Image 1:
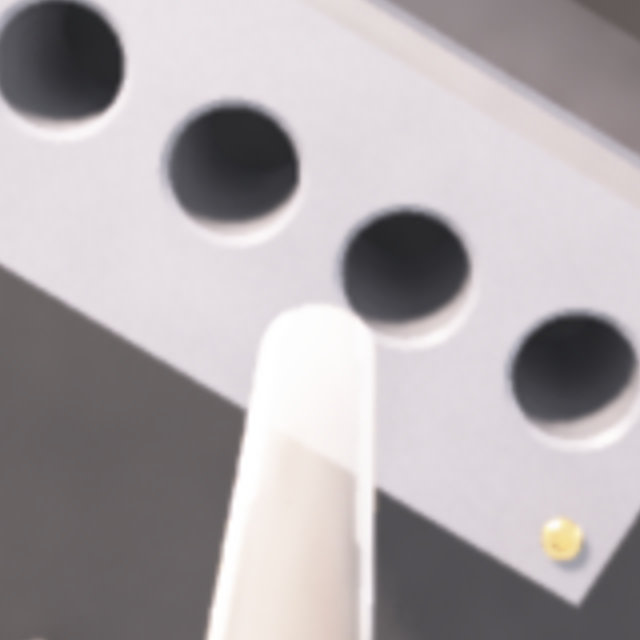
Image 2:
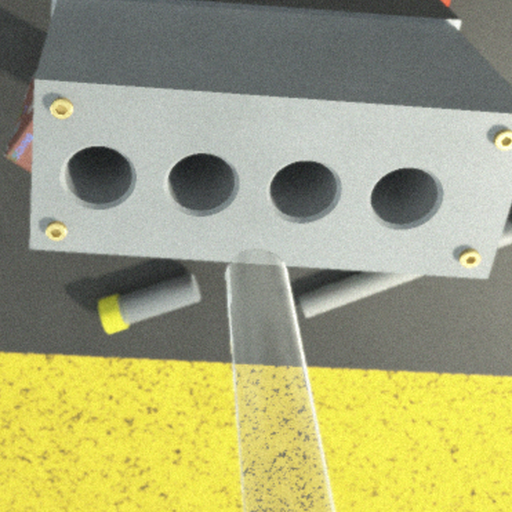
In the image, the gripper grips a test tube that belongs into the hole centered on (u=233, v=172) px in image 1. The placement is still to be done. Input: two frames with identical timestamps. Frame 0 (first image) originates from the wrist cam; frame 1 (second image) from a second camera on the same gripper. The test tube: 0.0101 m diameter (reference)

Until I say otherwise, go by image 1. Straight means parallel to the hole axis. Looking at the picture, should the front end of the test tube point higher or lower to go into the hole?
lower

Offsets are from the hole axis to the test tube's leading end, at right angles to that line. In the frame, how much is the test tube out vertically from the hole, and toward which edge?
11 mm, toward the bottom edge

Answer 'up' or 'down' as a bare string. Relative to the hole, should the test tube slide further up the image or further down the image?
up

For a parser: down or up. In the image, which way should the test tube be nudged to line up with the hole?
up

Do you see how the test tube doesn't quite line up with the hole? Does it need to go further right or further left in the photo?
It needs to go further left.
